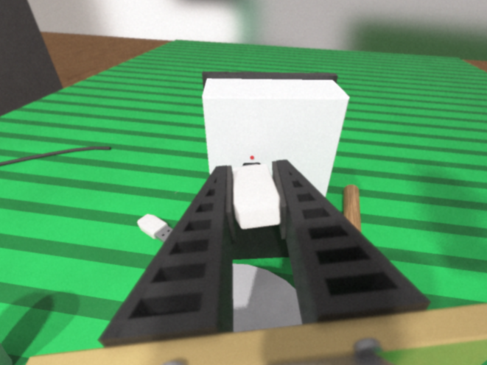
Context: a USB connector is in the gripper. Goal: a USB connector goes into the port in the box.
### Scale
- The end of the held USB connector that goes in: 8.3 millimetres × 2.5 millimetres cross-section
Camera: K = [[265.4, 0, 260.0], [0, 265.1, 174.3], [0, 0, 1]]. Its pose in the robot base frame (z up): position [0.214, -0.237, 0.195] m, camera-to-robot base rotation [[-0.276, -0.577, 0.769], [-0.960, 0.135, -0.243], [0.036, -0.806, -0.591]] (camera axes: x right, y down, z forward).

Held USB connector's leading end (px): [249, 167]
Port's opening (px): [251, 165]
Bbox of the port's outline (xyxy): [242, 162, 261, 167]
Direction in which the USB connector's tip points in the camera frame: [-0.11, -0.37, 0.92]
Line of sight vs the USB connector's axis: 21°
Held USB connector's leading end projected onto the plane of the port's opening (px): [249, 164]
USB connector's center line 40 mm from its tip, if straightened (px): [255, 236]
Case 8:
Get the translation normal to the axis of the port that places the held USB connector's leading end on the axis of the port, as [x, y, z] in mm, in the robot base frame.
[-0.2, -1.1, -0.6]
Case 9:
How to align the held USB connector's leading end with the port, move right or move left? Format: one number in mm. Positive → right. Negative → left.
1.1
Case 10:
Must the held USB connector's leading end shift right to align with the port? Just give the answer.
Yes
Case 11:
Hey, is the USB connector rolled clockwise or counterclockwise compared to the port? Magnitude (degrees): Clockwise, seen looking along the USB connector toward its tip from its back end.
Counterclockwise, 6°
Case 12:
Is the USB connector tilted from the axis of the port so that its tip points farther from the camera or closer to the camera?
Farther
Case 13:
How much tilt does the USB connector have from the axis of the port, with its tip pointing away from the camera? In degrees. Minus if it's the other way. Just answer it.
14
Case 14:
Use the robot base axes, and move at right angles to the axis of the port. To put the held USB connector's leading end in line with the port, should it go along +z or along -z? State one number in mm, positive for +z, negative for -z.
-0.6
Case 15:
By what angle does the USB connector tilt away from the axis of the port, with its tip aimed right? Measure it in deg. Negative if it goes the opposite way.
-2
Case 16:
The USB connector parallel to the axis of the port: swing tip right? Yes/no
Yes
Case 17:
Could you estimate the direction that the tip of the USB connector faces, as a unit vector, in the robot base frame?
[0.95, -0.17, -0.25]
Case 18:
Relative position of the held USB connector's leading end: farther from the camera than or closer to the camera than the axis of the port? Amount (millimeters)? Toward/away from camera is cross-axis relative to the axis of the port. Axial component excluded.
Closer, 0.7 mm
